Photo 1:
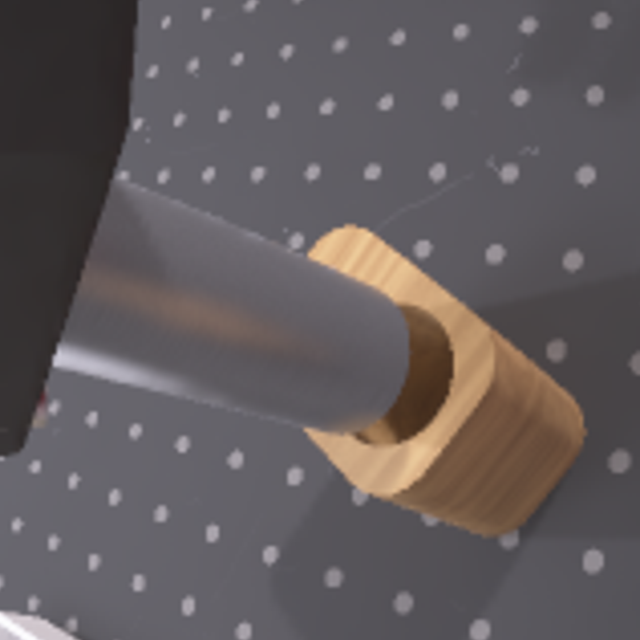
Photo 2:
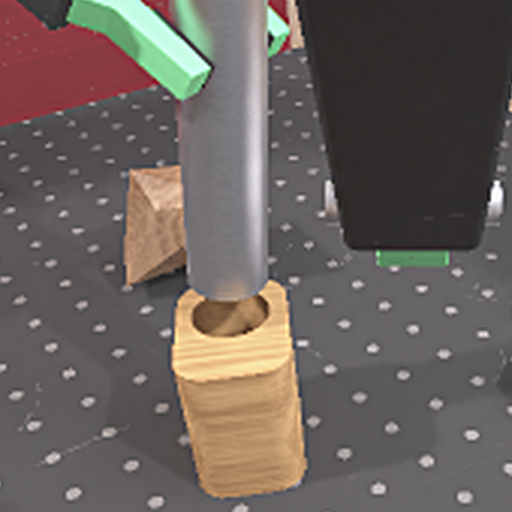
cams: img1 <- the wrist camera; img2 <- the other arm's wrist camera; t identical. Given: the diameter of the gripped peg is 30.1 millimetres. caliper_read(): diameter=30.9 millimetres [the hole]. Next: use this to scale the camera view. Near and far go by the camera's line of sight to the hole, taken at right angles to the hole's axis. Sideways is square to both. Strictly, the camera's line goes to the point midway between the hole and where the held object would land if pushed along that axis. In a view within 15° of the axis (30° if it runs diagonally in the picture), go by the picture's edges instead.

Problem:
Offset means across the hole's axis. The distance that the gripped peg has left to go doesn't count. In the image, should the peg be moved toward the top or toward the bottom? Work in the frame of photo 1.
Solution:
Top

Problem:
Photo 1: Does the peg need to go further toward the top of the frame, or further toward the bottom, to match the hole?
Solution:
Further toward the top

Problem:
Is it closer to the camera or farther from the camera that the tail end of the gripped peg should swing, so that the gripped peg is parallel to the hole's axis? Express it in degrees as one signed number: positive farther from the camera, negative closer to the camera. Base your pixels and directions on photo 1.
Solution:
-2

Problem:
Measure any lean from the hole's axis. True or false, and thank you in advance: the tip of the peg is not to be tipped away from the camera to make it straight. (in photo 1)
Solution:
False

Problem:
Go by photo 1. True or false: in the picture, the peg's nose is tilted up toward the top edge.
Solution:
True

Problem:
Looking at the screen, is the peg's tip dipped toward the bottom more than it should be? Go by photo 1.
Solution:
No
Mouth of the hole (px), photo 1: [389, 374]
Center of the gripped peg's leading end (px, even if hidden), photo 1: [352, 360]
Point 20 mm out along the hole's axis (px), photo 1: [340, 346]
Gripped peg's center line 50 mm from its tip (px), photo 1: [173, 300]
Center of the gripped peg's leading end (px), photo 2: [228, 281]
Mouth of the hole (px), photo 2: [230, 313]
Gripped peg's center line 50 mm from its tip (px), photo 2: [224, 164]
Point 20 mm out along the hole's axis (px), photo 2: [223, 271]
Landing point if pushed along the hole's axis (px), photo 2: [233, 312]
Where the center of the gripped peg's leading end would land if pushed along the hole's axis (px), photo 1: [387, 380]
